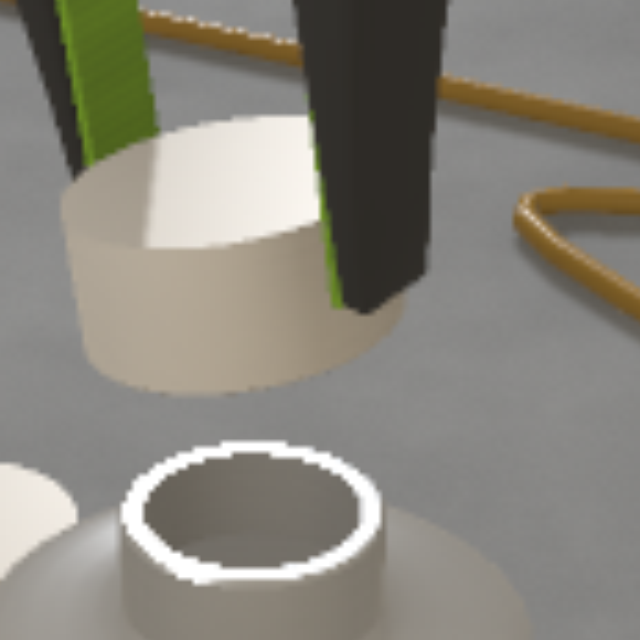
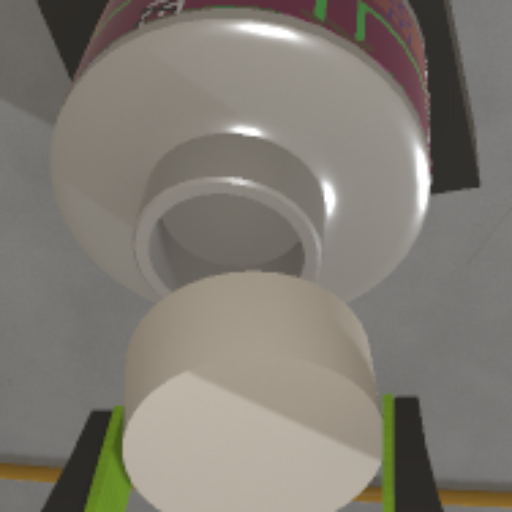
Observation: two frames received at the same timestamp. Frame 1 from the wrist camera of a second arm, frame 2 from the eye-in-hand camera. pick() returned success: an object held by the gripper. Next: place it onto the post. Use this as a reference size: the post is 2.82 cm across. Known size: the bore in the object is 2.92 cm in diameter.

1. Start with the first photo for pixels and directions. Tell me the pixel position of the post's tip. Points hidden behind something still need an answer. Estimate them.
(252, 509)

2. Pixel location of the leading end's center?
(244, 323)

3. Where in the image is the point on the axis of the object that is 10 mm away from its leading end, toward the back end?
(231, 232)

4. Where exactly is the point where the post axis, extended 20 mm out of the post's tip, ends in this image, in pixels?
(253, 340)

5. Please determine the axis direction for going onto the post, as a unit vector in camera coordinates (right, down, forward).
[0.05, 0.79, 0.61]

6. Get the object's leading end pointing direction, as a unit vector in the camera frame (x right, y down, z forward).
[0.18, 0.82, 0.54]

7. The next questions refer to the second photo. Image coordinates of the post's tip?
(225, 255)

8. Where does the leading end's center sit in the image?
(248, 365)

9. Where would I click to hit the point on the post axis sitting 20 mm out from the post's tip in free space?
(210, 357)

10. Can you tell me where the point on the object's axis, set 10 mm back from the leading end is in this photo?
(252, 420)

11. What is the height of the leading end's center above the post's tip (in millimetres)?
19

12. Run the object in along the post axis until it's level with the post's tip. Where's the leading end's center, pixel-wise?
(259, 269)

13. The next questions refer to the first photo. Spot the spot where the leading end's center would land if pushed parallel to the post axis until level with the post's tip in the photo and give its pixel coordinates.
(243, 482)

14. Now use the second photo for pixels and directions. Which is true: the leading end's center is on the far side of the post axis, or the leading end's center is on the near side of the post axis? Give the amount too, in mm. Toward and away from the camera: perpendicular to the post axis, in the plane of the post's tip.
2 mm to the far side

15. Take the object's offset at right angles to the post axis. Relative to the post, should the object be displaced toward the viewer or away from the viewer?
Toward the viewer

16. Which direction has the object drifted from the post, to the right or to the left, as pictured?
It has drifted to the right.

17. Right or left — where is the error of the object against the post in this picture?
Right

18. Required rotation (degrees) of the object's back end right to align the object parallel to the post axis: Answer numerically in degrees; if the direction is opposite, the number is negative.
-7

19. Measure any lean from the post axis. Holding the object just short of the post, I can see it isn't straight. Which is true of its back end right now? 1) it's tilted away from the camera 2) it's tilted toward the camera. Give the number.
2

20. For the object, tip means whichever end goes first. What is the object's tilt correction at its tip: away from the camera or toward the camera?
The tip needs 5° toward the camera.
